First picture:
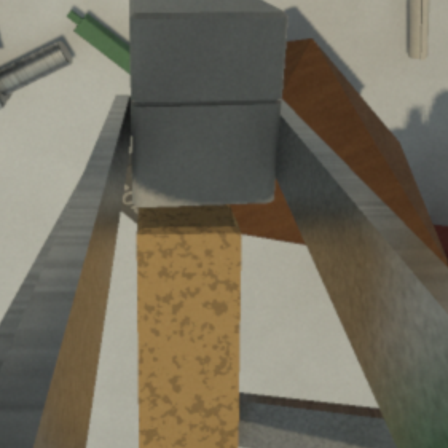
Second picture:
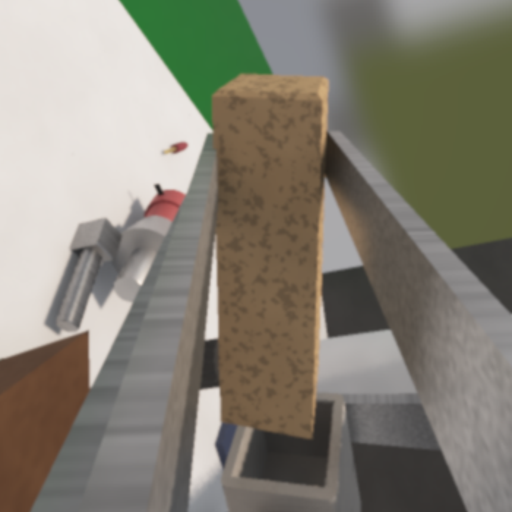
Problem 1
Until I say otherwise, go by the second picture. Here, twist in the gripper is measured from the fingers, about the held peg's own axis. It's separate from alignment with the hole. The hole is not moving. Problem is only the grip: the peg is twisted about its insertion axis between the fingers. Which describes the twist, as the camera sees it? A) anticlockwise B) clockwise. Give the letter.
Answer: B
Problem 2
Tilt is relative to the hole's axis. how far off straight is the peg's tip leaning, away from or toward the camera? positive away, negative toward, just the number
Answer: +3°
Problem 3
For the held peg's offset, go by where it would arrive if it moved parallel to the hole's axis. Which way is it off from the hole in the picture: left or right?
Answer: Left
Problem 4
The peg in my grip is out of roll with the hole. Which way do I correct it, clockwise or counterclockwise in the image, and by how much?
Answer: Clockwise, by 3°.
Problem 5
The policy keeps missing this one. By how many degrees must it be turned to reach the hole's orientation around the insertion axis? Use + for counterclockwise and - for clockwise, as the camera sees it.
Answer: -3°
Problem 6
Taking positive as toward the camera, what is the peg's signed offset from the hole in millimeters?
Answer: -3 mm
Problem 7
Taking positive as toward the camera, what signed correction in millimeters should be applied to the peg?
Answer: +3 mm
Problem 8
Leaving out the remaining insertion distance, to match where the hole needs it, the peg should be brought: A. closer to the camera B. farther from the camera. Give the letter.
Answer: A
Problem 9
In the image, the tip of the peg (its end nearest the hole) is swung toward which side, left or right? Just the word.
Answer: left
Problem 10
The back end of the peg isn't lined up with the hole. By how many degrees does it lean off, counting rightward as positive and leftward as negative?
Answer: +10°
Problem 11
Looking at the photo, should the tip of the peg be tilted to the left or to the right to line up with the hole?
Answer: To the right.
